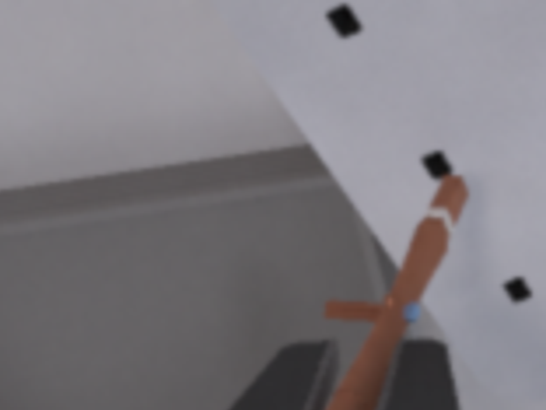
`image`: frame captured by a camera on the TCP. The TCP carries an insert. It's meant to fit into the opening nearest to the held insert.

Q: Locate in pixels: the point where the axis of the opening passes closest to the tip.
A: (434, 193)

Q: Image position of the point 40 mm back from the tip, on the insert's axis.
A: (364, 384)

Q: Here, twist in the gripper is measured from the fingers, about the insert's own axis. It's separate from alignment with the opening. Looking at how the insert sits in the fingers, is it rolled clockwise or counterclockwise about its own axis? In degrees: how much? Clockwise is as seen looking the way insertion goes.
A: Unclear from this view: probably between 3° clockwise and 31° counterclockwise. I'd look again from closer, or from another side.

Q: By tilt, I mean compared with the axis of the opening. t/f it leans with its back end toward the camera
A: false

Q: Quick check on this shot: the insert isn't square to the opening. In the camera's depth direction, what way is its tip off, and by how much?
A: Toward the camera, 12°

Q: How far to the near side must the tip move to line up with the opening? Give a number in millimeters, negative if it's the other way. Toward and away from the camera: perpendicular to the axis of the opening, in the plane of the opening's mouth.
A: -1.9

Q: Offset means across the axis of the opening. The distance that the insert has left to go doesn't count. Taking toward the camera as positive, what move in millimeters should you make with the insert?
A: -1.9 mm

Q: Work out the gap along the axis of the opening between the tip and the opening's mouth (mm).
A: 8.4 mm

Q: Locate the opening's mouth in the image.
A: (437, 165)

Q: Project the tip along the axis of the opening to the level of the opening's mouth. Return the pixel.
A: (458, 157)

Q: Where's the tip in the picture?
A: (456, 185)

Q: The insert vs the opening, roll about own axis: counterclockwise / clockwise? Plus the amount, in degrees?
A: Hard to tell from this view: probably between 31° clockwise and 3° counterclockwise. I'd look again from closer, or from another side.
